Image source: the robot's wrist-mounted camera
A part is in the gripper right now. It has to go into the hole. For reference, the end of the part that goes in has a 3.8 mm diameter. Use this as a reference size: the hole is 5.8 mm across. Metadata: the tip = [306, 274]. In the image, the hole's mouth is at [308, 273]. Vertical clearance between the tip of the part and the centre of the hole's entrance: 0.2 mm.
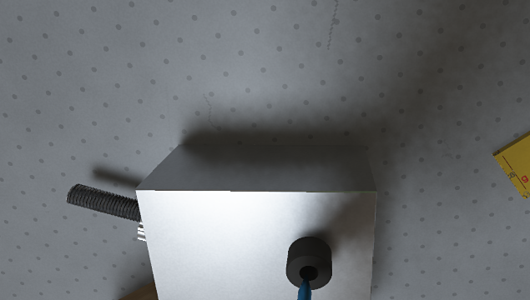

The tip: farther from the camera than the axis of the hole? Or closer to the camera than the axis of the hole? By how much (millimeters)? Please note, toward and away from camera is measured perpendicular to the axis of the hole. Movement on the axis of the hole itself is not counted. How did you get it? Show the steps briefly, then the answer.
Tip at [306, 274], hole at [308, 273]
Gap along the axis ≈ 0.2 mm
Pushed straight in, it lands at [306, 274]
Its miss has a component of 1.2 px farther from the camera
Scale that way ≈ 2.61 px/mm
Offset = 1.2 / 2.61 = 0.5 mm
Answer: 0.5 mm farther

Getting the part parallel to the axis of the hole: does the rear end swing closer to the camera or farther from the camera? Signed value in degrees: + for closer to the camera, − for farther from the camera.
3
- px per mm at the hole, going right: 3.3
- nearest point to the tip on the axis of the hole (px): [308, 273]
